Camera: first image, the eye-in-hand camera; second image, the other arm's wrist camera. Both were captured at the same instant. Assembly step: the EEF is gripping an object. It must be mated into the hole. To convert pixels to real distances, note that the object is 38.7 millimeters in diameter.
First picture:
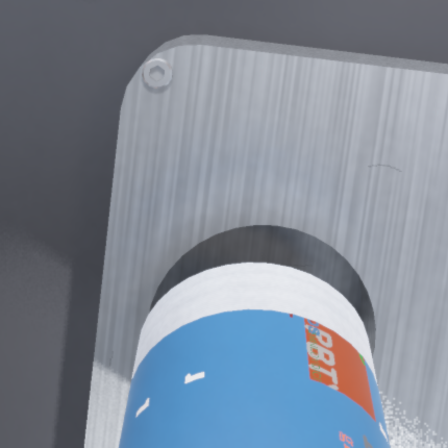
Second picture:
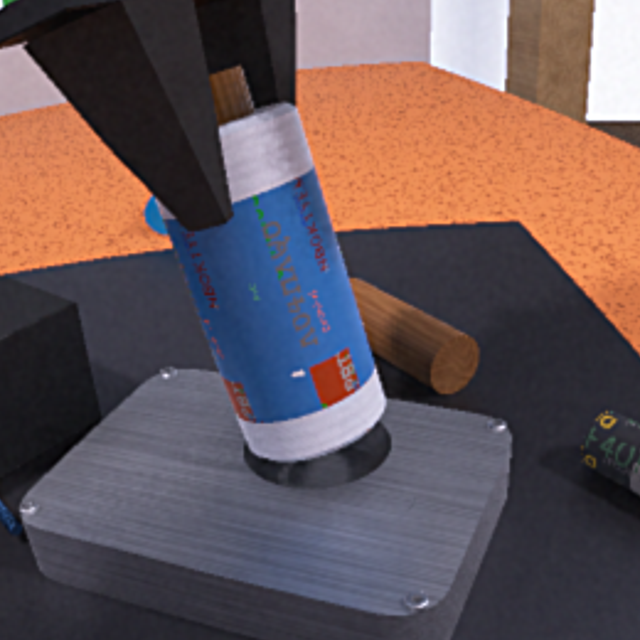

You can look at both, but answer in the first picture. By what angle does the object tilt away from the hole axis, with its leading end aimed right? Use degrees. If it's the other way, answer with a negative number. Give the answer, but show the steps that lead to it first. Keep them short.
Leading end at (253, 349)
10 mm back along its center line: (253, 396)
If it were straight, that would be at (256, 381)
The difference has a component of 4.2 px left
At about 6.39 px/mm, that's 4.2 / 6.39 = 0.7 mm
Its tail end leans asin(0.7 / 10) = 4° that way, so its leading end points right
Answer: 4
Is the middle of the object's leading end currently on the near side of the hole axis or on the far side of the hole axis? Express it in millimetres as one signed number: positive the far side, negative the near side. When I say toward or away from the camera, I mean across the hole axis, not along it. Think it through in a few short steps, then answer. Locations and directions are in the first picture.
The first picture: leading end at (253, 349), hole at (261, 336)
The second picture: leading end at (318, 426), hole at (317, 444)
Let g be the gap along the axis, d the offset away from the first picture's camera, and s the offset to the right in the first picture
s ≈ -1.6 mm
In the first picture it looks 1.9 mm out along the axis: 0.46 g + 0.89 d + 0.01 s = 1.9
In the second picture it looks 4.8 mm out along the axis: 0.83 g + 0.13 d - 0.54 s = 4.8
Solving: g = 4.8 mm, d = -0.3 mm
Answer: -0.3
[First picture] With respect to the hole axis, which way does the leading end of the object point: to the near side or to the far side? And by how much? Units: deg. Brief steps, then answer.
Leading end at (253, 349)
10 mm back along its center line: (253, 396)
If it were straight, that would be at (256, 381)
The difference has a component of 15.4 px to the far side
At about 6.01 px/mm, that's 15.4 / 6.01 = 2.6 mm
Its tail end leans asin(2.6 / 10) = 15° that way, so its leading end points to the near side
Answer: 15 deg to the near side
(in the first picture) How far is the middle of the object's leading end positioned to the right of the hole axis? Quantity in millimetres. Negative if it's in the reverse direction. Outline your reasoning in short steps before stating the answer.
Leading end at (253, 349), hole at (261, 336)
Gap along the axis ≈ 4.7 mm
Pushed straight in, it lands at (252, 335)
Its miss has a component of 9.1 px left
Scale that way ≈ 5.69 px/mm
Offset = 9.1 / 5.69 = 1.6 mm
Answer: -1.6
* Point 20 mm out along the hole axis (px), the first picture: (269, 402)
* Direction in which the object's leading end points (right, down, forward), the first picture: [0.01, -0.37, 0.93]
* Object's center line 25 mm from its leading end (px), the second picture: (289, 343)
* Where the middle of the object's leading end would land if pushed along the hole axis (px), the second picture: (319, 441)
